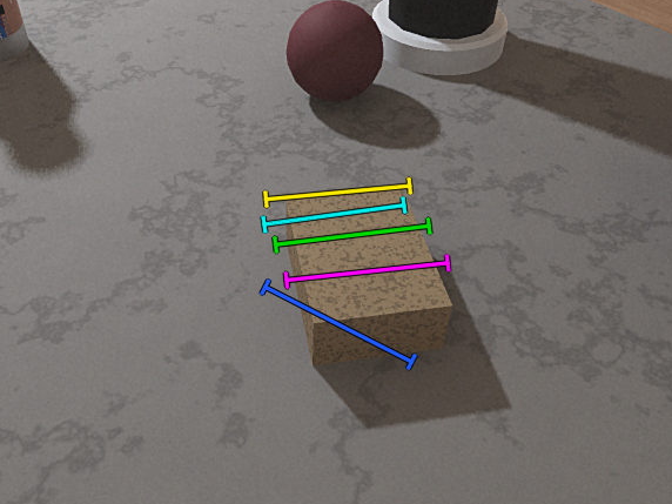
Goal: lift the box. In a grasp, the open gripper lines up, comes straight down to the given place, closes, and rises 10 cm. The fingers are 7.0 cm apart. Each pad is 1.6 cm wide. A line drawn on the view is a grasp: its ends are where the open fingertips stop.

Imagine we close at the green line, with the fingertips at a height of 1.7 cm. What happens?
It's held firmly, and lifts cleanly.
